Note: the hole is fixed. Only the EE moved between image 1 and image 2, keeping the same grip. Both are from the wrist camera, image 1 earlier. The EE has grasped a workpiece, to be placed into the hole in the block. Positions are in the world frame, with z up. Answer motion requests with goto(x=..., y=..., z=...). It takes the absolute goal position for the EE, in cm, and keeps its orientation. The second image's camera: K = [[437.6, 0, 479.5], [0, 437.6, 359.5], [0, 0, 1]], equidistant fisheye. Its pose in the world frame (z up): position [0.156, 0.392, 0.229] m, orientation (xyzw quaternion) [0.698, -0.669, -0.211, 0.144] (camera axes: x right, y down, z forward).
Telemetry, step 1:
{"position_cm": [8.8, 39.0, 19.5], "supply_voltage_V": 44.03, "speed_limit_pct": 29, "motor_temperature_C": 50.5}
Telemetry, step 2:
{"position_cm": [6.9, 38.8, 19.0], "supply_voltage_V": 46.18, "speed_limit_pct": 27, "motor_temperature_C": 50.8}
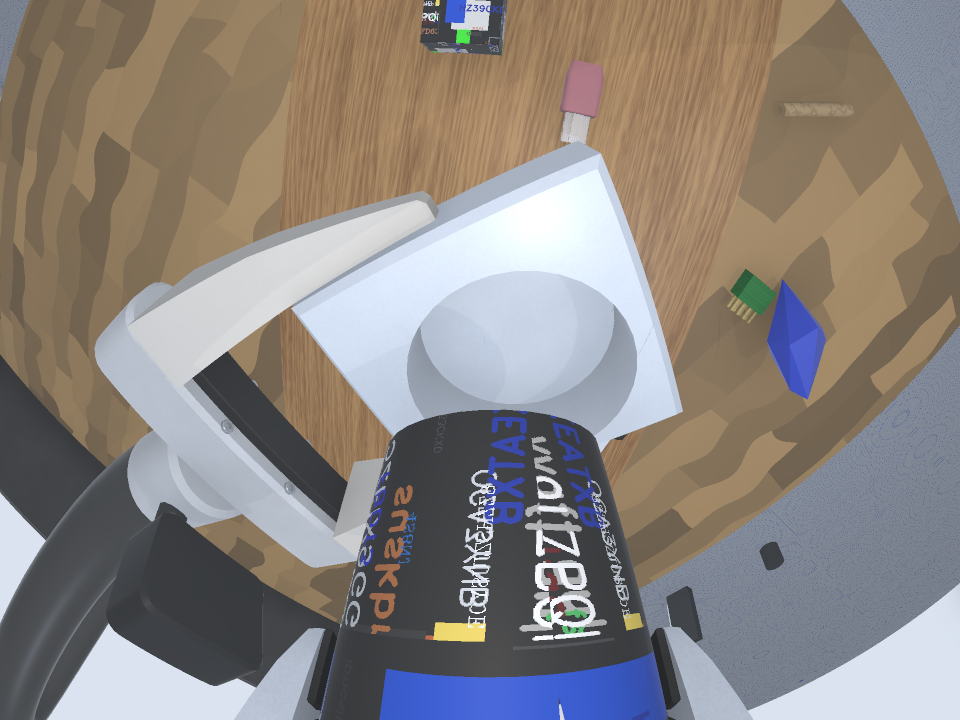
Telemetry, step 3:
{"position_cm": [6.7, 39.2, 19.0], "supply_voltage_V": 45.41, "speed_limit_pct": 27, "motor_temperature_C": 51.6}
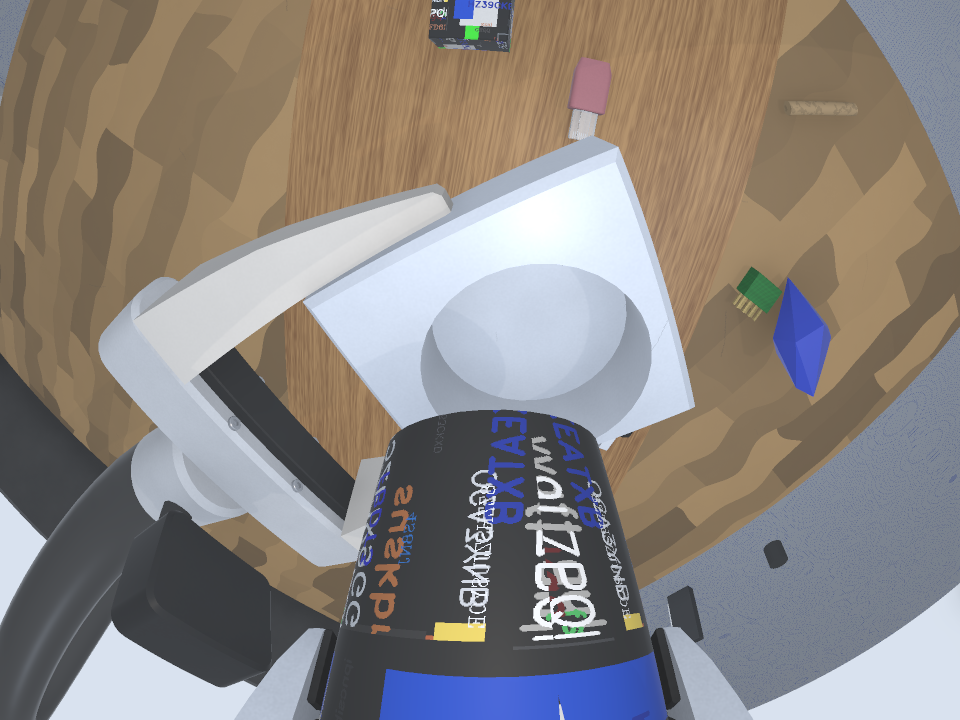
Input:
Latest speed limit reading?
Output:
27%
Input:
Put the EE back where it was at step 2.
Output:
goto(x=6.9, y=38.8, z=19.0)
